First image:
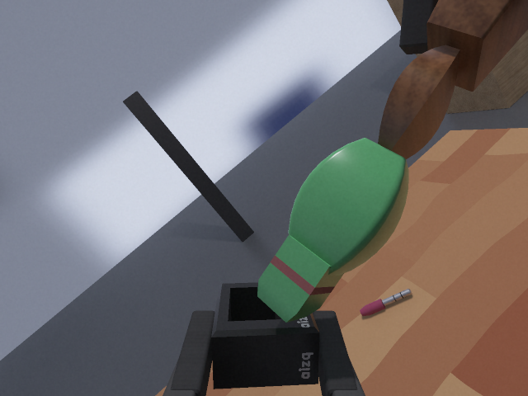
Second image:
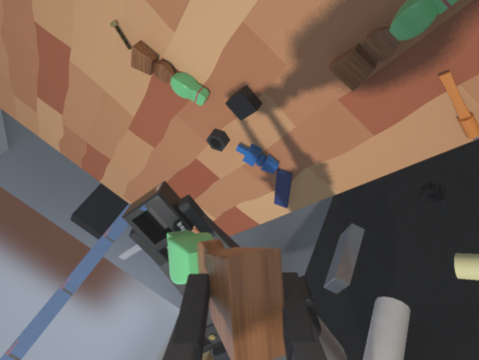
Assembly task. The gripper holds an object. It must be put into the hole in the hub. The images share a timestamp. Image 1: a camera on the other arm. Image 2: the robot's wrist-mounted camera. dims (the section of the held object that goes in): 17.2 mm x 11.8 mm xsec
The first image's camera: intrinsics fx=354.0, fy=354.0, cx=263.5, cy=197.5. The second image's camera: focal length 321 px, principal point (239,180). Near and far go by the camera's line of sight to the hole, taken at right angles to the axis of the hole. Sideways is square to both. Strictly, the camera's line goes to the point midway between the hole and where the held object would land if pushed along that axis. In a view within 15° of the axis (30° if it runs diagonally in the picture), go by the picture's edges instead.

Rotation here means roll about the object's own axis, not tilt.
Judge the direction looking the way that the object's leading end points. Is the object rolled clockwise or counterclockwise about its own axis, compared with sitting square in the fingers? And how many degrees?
3 deg counterclockwise
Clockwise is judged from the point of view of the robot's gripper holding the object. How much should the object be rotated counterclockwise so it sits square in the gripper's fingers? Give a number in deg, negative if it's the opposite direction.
-3
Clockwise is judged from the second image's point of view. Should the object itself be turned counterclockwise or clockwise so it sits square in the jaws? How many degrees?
3 deg clockwise
